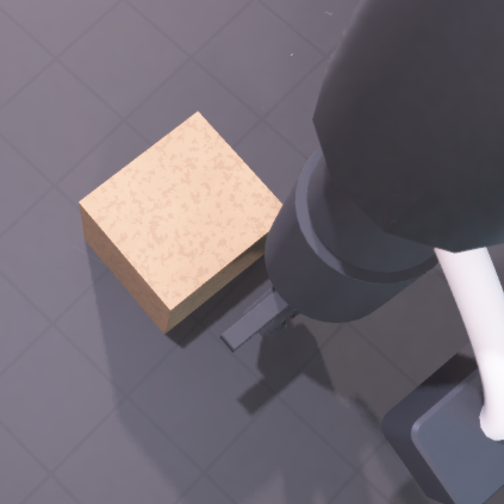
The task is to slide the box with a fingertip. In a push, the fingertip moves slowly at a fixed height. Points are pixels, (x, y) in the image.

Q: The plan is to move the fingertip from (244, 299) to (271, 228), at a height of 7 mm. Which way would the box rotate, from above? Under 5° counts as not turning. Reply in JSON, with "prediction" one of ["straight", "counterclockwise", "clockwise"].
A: {"prediction": "counterclockwise"}
